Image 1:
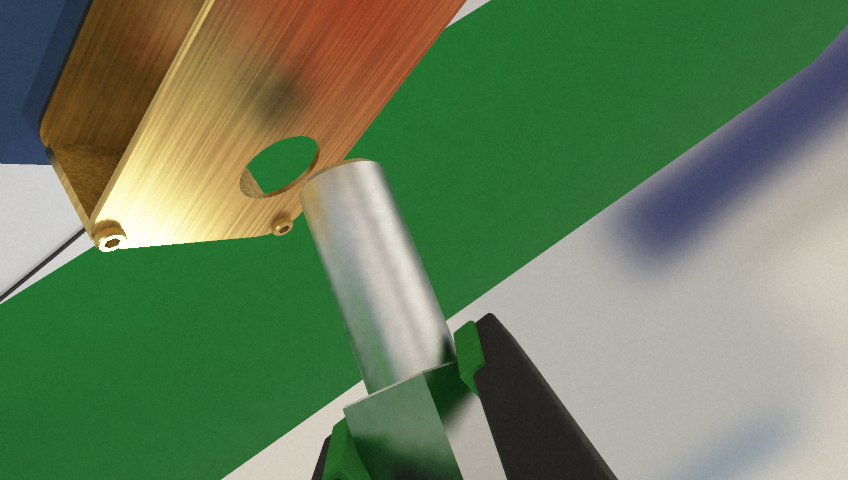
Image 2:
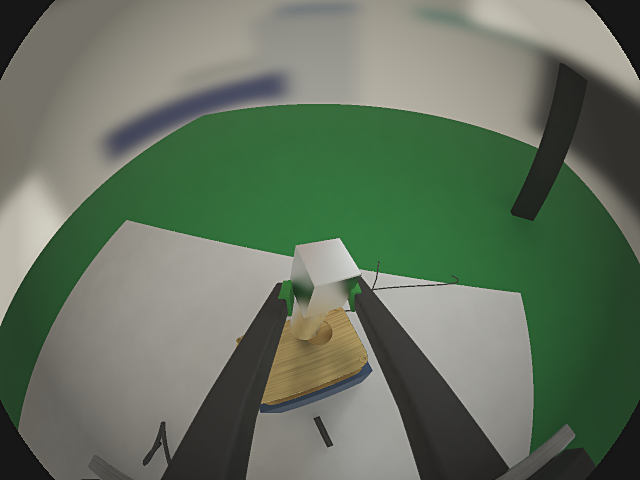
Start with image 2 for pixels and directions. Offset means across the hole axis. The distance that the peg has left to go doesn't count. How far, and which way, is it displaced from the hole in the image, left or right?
11.0 mm left
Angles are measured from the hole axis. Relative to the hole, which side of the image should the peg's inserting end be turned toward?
Right
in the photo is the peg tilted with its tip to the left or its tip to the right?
left
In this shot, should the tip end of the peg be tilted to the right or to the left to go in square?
It should be tilted to the right.
